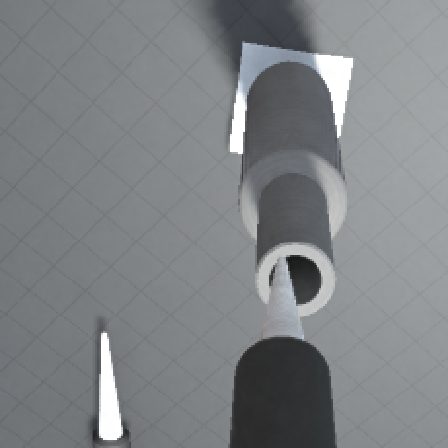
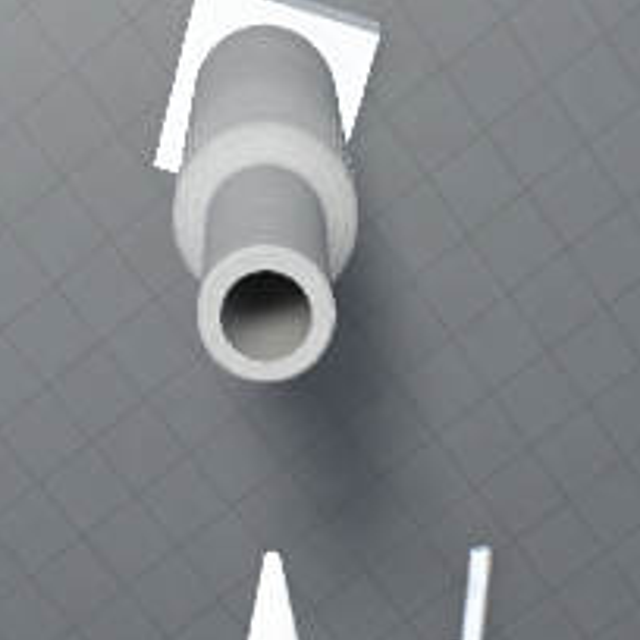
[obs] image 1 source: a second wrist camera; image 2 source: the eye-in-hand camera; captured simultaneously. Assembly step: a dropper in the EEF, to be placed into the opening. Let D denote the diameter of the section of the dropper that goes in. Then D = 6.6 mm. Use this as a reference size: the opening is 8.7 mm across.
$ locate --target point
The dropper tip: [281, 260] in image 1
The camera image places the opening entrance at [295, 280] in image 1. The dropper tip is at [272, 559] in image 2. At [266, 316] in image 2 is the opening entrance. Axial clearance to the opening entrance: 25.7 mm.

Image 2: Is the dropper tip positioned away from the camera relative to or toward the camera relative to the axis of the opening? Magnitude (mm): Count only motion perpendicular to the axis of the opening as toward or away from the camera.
Away, 13.7 mm

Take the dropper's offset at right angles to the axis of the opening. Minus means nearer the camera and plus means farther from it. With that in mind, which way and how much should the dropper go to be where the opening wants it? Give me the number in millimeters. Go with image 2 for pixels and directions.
-13.7 mm

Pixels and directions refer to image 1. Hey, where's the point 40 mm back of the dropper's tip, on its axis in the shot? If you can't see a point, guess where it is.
[282, 398]

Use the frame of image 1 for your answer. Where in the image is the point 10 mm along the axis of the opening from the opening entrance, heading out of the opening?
[296, 305]

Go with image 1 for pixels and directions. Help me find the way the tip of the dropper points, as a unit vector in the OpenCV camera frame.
[-0.02, -0.51, 0.86]

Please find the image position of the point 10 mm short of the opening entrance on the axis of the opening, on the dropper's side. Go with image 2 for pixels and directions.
[266, 348]

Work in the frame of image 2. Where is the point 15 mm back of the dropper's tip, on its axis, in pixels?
[273, 633]

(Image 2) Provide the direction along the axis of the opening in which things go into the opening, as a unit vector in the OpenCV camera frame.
[-0.02, -0.51, 0.86]

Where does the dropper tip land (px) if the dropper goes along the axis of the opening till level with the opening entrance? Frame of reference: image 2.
[271, 455]

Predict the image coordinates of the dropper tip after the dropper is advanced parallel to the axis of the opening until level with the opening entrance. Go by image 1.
[281, 199]
